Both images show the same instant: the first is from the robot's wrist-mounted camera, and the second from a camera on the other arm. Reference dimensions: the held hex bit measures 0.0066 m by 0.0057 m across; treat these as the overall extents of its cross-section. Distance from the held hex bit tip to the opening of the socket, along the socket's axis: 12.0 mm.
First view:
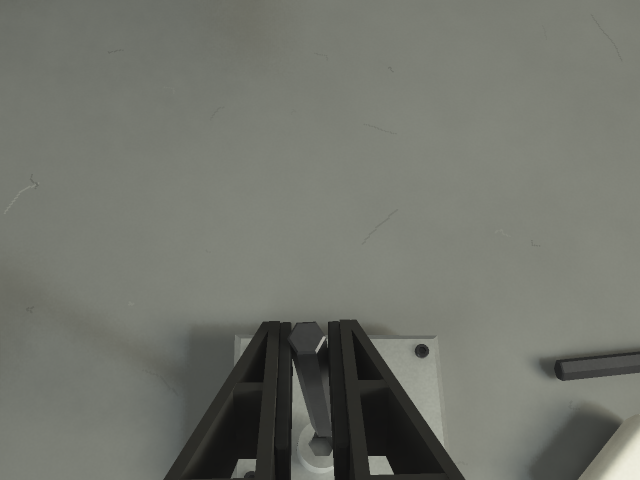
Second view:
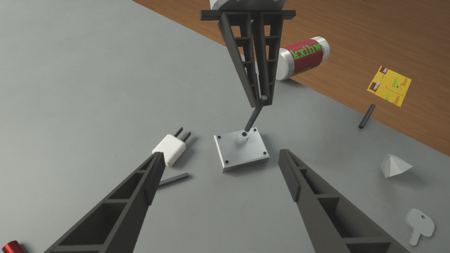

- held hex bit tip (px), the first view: (325, 424)
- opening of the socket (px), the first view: (321, 443)
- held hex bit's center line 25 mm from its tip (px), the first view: (318, 393)
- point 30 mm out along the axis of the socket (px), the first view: (333, 415)
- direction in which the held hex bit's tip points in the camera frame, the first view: [0.06, 0.49, 0.87]
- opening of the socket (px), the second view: (244, 134)
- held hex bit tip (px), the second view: (246, 130)
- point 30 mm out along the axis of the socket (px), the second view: (248, 119)
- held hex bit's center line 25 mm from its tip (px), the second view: (253, 117)
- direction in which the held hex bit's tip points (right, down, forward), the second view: [-0.21, 0.55, 0.81]
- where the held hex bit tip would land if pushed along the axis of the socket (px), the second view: (245, 135)
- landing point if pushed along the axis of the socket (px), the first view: (321, 435)

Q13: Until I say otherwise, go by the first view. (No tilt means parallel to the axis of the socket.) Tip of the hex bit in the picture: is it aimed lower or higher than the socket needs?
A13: lower

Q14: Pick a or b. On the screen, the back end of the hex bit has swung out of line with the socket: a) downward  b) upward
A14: b

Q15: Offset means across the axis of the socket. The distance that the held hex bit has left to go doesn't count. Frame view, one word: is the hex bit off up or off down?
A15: up

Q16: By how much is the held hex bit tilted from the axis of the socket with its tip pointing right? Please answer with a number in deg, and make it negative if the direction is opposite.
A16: 8.0

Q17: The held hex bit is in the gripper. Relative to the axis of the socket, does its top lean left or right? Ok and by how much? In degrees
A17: 8.0° left

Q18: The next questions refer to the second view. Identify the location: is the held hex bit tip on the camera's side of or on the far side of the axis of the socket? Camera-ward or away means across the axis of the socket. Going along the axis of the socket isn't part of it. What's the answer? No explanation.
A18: camera's side
